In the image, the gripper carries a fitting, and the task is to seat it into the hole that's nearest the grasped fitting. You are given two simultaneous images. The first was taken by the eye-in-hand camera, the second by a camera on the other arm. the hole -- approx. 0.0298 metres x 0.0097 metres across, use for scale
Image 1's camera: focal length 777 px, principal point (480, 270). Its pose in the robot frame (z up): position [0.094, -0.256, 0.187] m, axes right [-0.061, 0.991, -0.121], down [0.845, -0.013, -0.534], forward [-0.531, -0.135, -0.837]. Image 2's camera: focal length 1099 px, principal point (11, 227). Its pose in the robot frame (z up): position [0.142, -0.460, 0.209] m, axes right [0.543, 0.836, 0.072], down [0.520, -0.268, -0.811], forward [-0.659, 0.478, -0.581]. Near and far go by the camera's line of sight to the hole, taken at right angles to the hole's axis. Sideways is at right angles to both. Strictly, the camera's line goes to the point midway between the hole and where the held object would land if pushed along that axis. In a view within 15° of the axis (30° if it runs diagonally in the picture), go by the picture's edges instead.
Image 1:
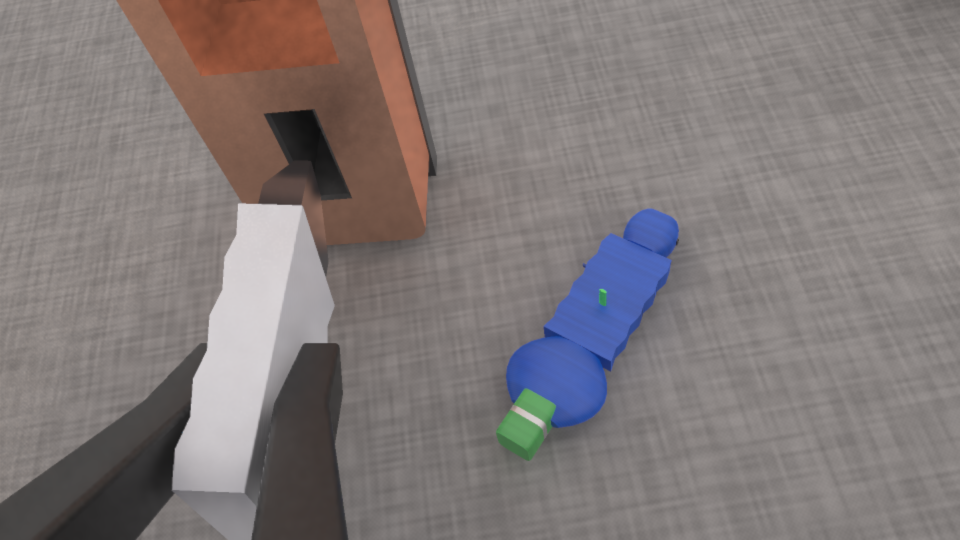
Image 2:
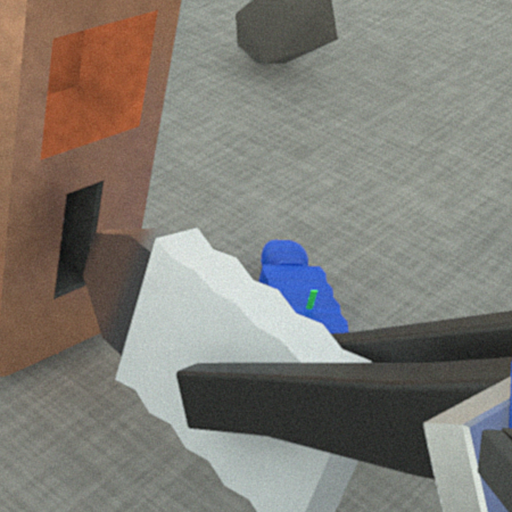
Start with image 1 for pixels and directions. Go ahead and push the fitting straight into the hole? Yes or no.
No. Swing the fitting's rear end 2 degrees right, pivoting on its tip. Turn it 7 degrees counterclockwise, as seen from its rear end. Then push it straight in.
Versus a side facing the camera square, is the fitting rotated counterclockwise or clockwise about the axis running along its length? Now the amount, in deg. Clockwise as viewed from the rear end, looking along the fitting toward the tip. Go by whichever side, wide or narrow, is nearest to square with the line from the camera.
counterclockwise, 18 degrees
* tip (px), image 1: (307, 177)
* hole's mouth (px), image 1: (310, 158)
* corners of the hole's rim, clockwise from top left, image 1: (268, 116), (311, 112), (347, 196), (310, 199)
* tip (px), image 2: (94, 252)
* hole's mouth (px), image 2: (78, 241)
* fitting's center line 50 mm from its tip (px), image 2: (240, 379)
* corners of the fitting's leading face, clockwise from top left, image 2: (93, 232), (105, 230), (95, 272), (83, 275)
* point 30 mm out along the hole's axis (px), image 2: (162, 309)
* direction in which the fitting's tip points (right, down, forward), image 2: [-0.56, -0.51, 0.65]
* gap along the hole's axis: 6.0 mm
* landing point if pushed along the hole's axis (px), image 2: (78, 240)
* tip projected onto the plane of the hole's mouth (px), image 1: (310, 158)
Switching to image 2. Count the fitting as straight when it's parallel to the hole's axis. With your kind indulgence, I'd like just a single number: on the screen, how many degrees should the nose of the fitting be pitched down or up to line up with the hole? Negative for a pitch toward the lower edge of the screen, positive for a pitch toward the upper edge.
-2°
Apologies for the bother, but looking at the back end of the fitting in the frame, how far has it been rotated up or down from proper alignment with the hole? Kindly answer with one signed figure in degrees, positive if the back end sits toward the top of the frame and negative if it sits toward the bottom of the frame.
-2°
